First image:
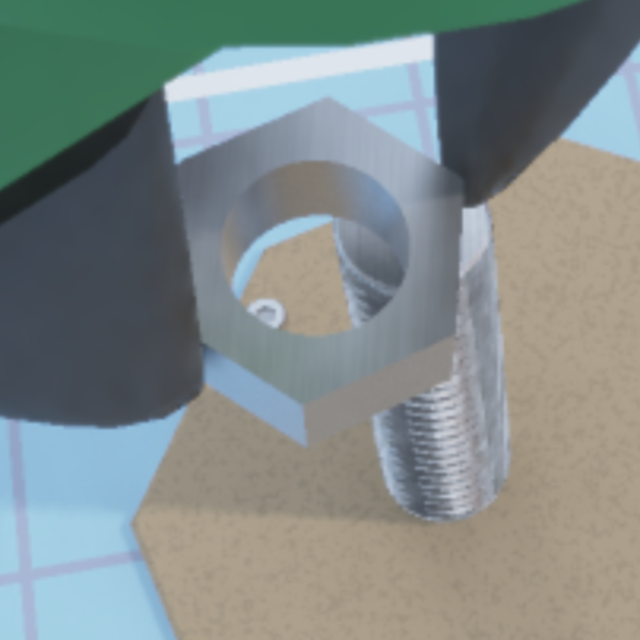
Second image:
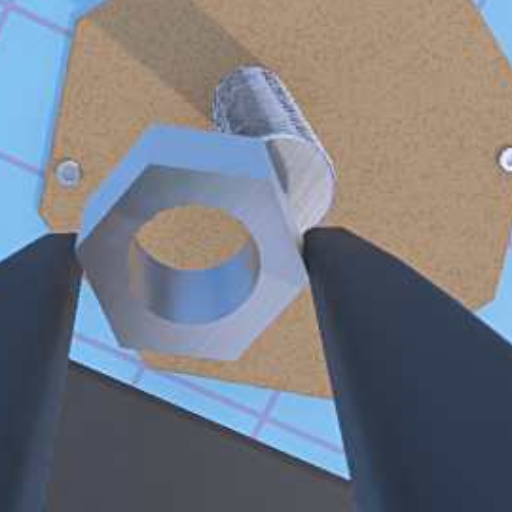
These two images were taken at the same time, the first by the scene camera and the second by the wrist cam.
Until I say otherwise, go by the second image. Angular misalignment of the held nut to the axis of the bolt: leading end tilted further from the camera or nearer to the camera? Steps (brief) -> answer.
Leading end at x=192, y=216
10 mm back along its center line: x=193, y=251
If it were straight, that would be at x=194, y=240
The difference has a component of 11.4 px further from the camera
At about 7.55 px/mm, that's 11.4 / 7.55 = 1.5 mm
Its tail end leans asin(1.5 / 10) = 9° that way, so its leading end points nearer to the camera
So: Nearer
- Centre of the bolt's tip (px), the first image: x=412, y=221
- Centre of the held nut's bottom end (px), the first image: x=319, y=297
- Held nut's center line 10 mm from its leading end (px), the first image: x=316, y=260
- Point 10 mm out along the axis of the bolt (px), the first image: x=404, y=169
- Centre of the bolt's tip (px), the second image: x=281, y=188
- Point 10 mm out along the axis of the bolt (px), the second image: x=289, y=209
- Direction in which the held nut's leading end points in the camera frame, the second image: [-0.05, -0.30, 0.95]
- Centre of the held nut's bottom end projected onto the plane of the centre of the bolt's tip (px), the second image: x=192, y=209
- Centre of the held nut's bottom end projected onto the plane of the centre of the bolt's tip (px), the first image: x=322, y=312
